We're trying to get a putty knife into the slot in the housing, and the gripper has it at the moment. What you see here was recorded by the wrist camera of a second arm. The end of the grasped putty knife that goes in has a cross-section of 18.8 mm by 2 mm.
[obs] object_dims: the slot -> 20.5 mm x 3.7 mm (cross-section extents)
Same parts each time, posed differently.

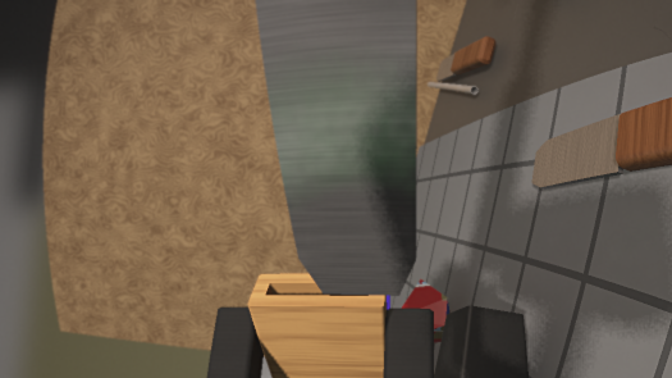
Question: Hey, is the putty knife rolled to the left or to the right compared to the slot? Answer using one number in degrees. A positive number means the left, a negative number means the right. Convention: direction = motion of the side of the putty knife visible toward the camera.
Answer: 3.0

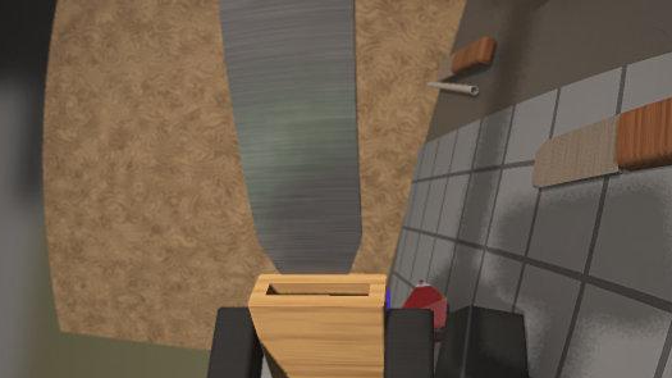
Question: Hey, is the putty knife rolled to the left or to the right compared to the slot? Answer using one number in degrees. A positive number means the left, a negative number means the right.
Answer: 0.0

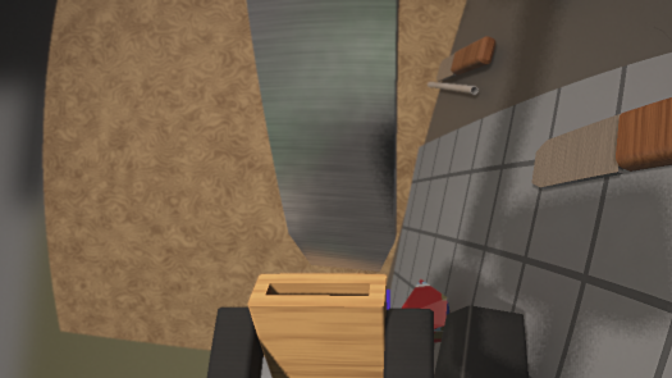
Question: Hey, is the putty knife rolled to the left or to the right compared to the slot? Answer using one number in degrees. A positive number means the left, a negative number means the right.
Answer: 7.2

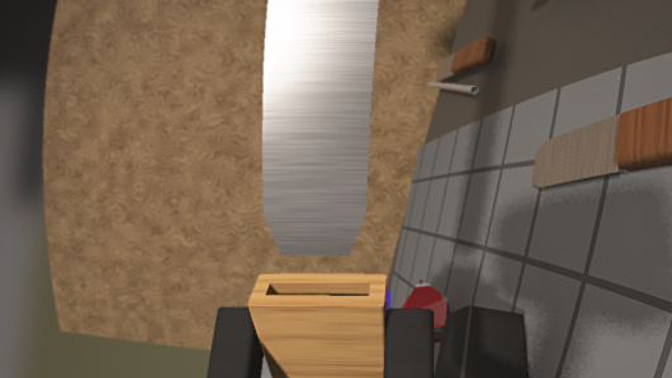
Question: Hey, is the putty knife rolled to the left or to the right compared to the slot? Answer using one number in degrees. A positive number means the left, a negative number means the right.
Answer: -4.1

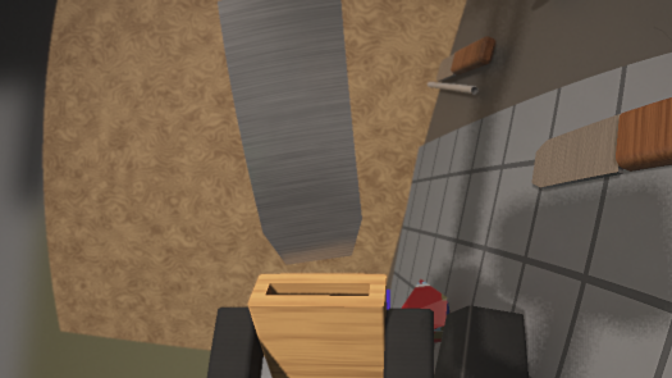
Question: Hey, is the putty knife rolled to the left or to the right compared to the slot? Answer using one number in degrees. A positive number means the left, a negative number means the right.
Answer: -8.7

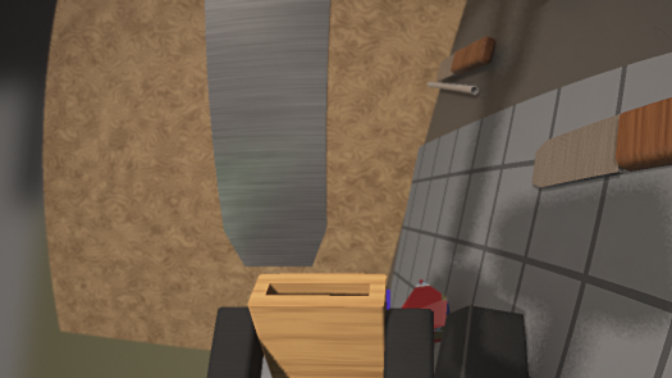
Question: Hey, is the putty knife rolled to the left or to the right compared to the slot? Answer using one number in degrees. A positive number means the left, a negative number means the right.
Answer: -4.5
